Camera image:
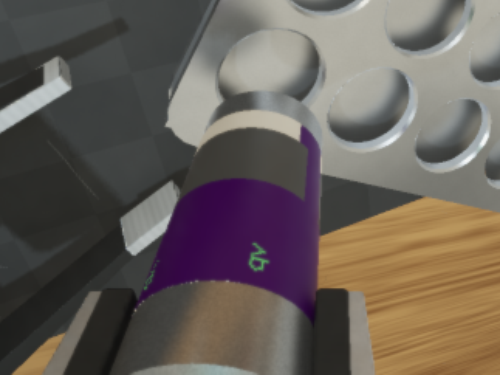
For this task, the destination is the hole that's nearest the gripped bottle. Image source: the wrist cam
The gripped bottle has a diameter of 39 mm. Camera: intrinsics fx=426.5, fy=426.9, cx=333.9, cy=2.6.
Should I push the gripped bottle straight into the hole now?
Not yet. Tilt the gripped bottle's rear end 19 degrees right, pivoting on its leading end. Shift the gripped bottle 8.9 mm right and 2.8 mm away from the camera. Then slide it straight in.
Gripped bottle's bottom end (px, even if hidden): (265, 133)
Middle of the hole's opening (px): (272, 79)
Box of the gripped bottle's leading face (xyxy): [214, 92, 316, 170]
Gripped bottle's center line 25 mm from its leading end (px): (253, 194)
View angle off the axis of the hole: 32 degrees
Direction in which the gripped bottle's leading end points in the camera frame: [0.00, -0.43, 0.90]
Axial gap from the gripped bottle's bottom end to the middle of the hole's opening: 34.9 mm
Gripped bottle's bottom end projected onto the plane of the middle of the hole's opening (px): (250, 81)
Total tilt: 19 degrees
